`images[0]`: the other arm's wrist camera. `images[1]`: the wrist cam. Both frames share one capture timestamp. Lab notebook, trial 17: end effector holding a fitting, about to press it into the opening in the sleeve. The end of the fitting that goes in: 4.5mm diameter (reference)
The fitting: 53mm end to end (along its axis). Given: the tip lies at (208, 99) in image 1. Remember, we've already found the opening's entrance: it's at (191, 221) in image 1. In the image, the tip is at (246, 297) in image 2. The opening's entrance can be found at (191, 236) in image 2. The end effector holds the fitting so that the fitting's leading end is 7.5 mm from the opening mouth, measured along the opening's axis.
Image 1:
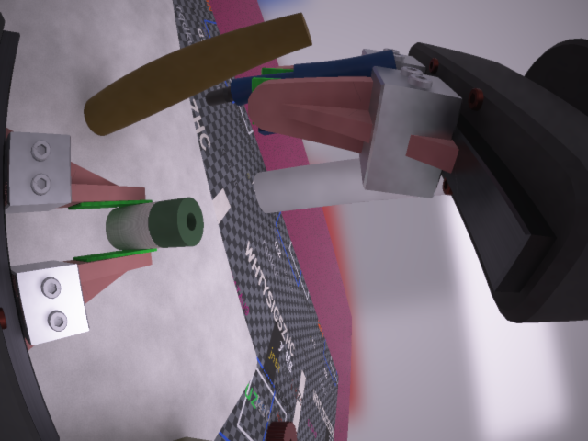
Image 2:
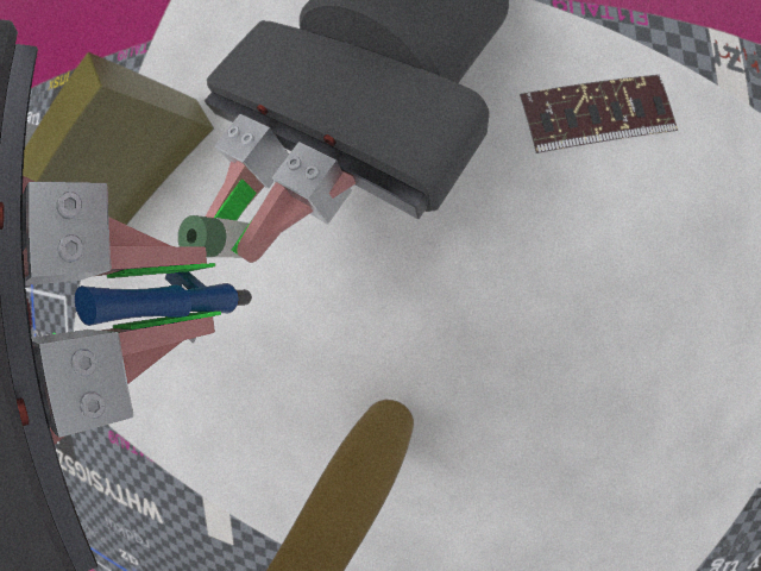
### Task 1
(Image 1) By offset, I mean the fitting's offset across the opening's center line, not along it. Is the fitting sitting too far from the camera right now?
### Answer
Yes

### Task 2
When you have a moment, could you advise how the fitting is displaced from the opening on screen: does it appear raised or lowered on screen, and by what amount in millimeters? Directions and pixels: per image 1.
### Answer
Raised, 33.7 mm

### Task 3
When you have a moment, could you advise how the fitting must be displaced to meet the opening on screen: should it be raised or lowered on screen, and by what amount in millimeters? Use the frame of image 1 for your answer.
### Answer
Lowered, 33.7 mm

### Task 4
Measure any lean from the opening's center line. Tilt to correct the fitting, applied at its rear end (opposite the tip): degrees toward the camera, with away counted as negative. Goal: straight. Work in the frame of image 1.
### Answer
-2°

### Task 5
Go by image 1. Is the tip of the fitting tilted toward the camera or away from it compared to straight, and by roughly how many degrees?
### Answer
Away from the camera, 2°
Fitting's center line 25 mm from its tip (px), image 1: (290, 80)
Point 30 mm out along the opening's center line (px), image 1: (293, 211)
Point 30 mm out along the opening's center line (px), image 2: (120, 231)
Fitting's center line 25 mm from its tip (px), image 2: (184, 300)
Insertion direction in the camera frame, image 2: [0.34, -0.03, 0.94]
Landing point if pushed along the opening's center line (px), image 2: (262, 295)
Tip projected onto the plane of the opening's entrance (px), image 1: (187, 105)
